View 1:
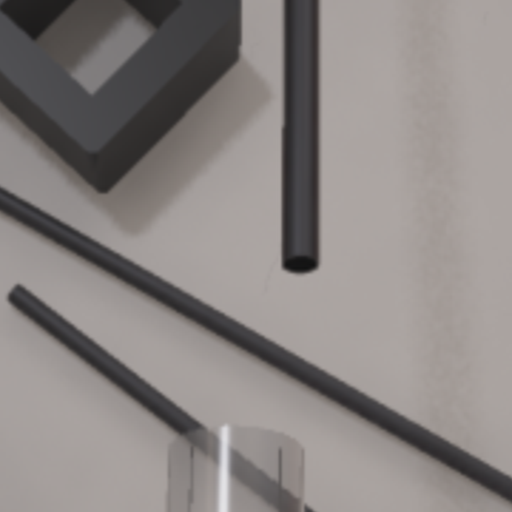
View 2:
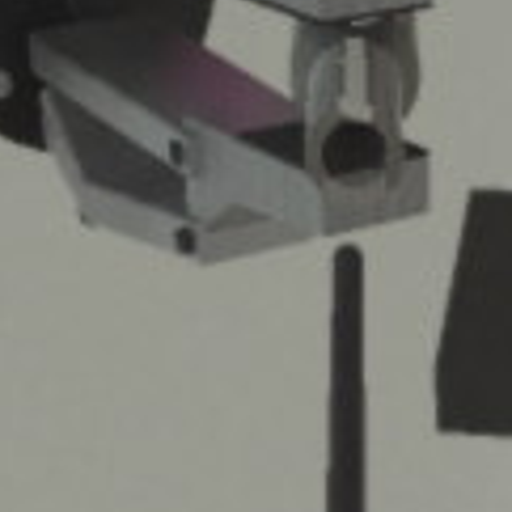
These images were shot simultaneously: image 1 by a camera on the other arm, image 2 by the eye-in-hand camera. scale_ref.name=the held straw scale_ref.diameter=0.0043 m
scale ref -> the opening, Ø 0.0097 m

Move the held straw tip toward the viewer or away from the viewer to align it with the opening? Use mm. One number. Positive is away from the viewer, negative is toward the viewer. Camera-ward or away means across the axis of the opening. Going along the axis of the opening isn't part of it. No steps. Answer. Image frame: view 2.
-7
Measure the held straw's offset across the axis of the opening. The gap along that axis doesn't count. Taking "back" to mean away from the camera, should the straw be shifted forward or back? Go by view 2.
forward
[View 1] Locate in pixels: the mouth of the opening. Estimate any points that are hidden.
(236, 451)
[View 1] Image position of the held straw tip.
(300, 264)
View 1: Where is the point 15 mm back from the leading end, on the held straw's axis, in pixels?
(300, 146)
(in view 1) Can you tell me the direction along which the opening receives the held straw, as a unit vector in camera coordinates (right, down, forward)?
[-0.02, 0.97, -0.26]
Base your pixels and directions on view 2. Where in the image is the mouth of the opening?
(354, 154)
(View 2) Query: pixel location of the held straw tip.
(348, 258)
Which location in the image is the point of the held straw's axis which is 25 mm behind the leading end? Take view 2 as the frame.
(347, 332)
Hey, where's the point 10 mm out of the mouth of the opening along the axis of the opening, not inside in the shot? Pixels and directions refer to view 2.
(354, 178)
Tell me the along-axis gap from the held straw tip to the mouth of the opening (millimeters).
22 mm
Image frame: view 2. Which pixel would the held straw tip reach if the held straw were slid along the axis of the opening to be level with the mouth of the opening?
(348, 202)
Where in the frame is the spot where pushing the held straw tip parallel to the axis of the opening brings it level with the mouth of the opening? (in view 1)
(299, 449)
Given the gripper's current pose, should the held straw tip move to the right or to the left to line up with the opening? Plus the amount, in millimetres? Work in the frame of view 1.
left, 7 mm
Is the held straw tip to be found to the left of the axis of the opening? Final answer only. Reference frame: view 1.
no
